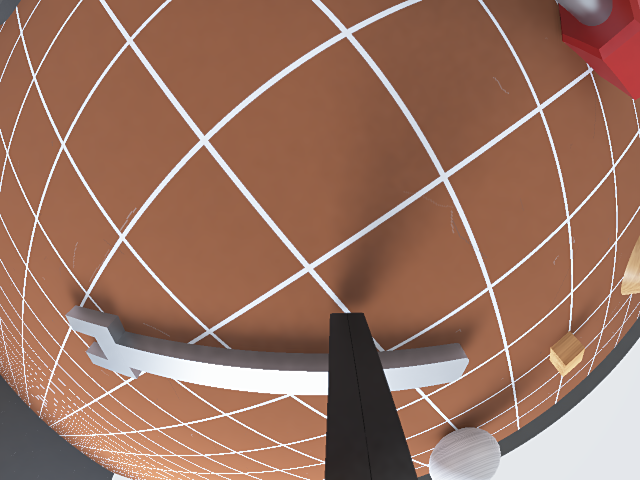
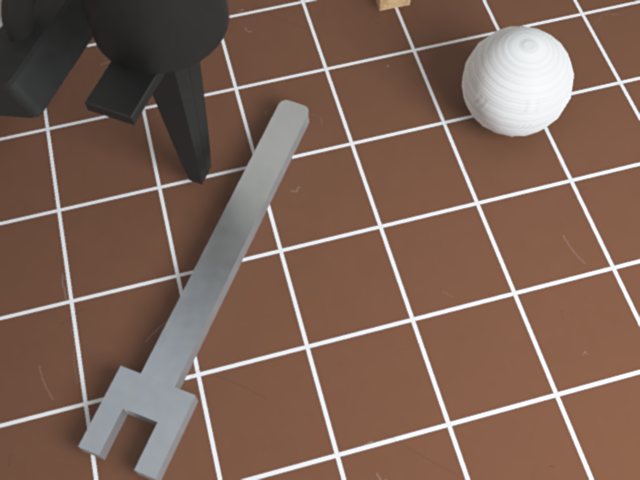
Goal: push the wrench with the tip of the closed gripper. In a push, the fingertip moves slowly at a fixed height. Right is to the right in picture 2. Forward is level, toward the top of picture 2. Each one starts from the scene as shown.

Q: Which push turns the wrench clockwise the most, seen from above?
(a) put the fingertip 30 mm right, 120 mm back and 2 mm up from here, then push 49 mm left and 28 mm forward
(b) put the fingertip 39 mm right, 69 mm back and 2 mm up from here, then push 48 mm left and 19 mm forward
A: (a)
